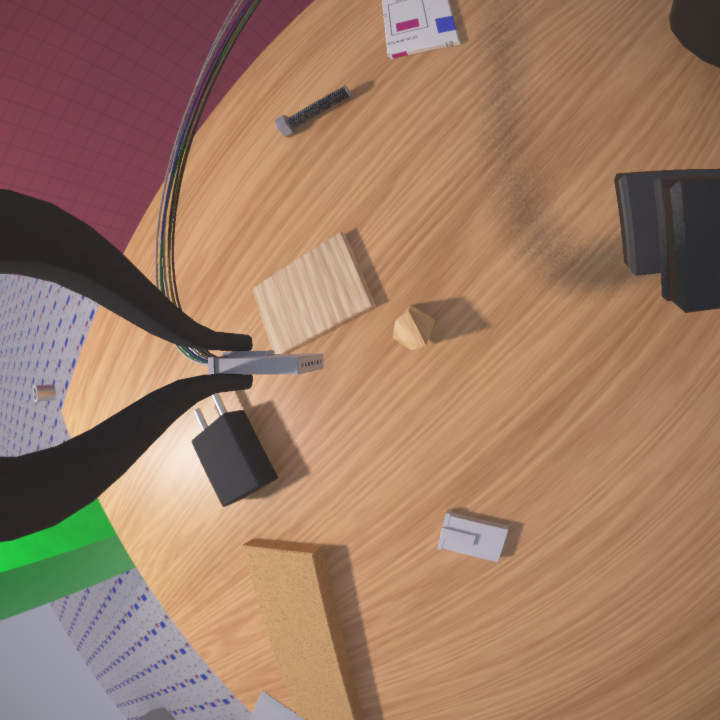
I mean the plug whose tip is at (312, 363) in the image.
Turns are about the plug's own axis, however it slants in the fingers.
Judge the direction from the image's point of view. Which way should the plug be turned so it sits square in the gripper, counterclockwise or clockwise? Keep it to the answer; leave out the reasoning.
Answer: clockwise
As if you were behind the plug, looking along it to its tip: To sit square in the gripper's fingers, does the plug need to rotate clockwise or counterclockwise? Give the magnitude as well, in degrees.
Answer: counterclockwise, 4 degrees
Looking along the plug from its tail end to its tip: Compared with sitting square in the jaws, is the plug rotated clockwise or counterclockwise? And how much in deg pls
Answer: clockwise, 4 degrees
